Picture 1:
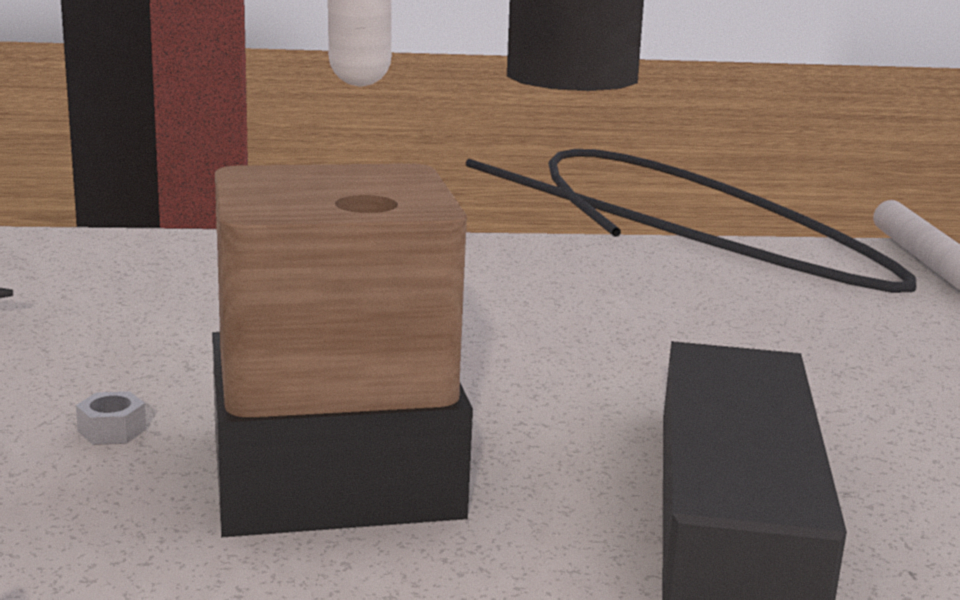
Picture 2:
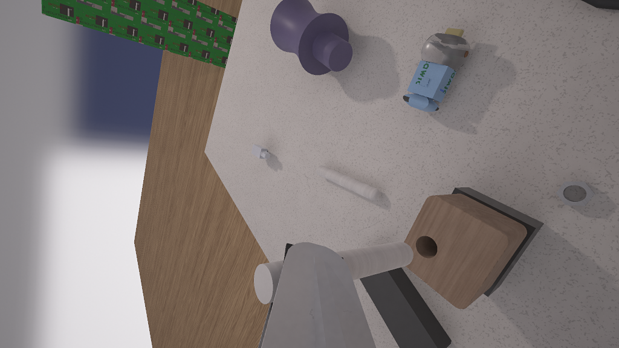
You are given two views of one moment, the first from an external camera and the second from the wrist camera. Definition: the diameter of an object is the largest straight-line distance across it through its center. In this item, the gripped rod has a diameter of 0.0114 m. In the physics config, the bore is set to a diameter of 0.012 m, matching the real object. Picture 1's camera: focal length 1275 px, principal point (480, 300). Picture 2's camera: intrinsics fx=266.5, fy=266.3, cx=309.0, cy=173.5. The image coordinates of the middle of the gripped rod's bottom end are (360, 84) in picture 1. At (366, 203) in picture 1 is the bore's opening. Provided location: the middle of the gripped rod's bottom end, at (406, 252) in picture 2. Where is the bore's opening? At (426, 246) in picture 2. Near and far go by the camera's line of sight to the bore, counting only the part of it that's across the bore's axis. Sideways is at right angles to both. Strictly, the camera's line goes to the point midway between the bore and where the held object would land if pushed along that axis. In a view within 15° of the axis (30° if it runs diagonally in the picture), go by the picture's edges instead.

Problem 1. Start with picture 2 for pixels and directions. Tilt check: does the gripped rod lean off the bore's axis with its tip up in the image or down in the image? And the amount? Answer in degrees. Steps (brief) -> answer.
Tip at (406, 252)
50 mm back along its center line: (333, 268)
If it were straight, that would be at (337, 276)
The difference has a component of 8.4 px up in the image
At about 2.9 px/mm, that's 8.4 / 2.9 = 2.9 mm
Its tail end leans asin(2.9 / 50) = 3° that way, so its tip points down in the image
Final answer: 3° down

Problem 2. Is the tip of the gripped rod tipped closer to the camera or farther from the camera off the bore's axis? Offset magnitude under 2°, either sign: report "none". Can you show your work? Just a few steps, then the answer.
Tip at (406, 252)
50 mm back along its center line: (333, 268)
If it were straight, that would be at (337, 276)
The difference has a component of 0.9 px farther from the camera
At about 1.88 px/mm, that's 0.9 / 1.88 = 0.5 mm
Its tail end leans asin(0.5 / 50) = 1° that way, so its tip points closer to the camera
Final answer: none

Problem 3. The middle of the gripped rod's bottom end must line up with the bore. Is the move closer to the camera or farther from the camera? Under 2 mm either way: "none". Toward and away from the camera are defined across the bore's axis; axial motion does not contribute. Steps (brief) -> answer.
Picture 2: tip at (406, 252), bore at (426, 246)
Picture 1: tip at (360, 84), bore at (366, 203)
Let g be the gap along the axis, d the offset away from picture 2's camera, and s the offset downward in picture 2
s ≈ -0.5 mm
In picture 2 it looks 9.4 mm out along the axis: 0.47 g + 0.88 d = 9.4
In picture 1 it looks 21.8 mm out along the axis: 0.96 g - 0.13 d + 0.25 s = 21.8
Solving: g = 22.6 mm, d = -1.4 mm
Final answer: none
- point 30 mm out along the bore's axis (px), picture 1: (368, 45)
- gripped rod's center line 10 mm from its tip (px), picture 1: (359, 30)
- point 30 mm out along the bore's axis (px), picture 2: (397, 257)
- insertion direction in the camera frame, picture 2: [0.75, 0.02, 0.66]
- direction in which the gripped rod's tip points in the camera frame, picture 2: [0.77, 0.07, 0.63]
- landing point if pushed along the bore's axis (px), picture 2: (428, 245)
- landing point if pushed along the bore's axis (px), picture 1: (358, 203)
